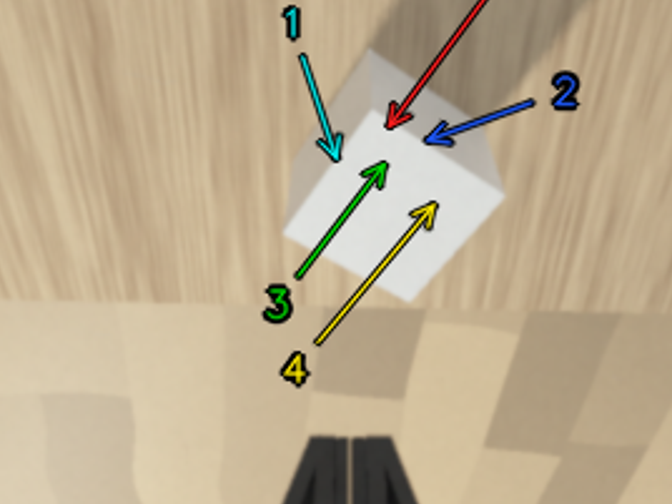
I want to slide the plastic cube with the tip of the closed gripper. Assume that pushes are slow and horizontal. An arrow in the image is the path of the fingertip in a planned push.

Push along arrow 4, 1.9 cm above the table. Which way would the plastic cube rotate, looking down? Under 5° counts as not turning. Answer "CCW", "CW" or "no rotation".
CCW
